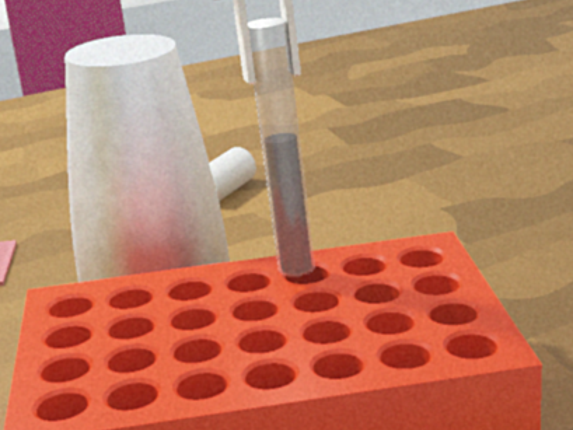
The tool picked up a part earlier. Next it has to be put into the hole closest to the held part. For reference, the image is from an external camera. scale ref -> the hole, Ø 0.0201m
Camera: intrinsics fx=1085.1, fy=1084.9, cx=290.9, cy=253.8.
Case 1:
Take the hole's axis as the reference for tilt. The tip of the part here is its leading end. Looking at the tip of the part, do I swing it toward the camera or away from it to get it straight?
Away
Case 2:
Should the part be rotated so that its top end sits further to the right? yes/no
yes
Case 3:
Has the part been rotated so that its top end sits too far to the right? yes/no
no
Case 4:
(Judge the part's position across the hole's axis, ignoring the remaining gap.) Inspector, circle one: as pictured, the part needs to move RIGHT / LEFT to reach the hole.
Right
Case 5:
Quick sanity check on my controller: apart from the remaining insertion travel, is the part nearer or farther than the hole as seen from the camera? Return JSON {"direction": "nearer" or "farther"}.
{"direction": "nearer"}
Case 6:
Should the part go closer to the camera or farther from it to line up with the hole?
Farther
